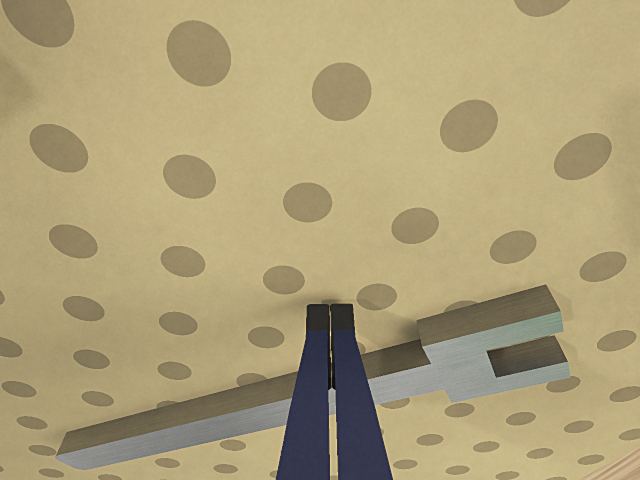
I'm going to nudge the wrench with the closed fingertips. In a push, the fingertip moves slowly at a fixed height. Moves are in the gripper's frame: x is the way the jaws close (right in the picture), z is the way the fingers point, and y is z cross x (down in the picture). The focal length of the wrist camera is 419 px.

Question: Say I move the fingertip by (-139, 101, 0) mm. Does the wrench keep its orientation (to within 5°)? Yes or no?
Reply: Yes

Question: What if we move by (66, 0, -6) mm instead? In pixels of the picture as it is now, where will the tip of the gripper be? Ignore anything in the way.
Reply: (537, 320)

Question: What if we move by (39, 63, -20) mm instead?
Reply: (432, 450)
